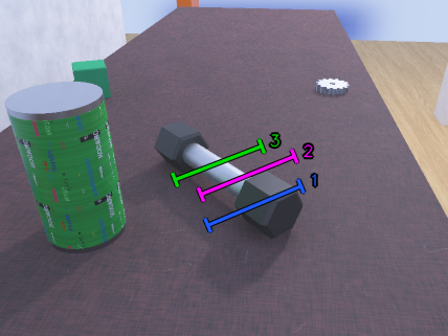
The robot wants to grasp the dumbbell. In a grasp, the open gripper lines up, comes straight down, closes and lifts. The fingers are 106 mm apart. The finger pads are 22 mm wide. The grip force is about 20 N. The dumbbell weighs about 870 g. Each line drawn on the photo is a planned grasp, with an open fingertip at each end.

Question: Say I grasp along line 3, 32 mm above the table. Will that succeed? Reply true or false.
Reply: false
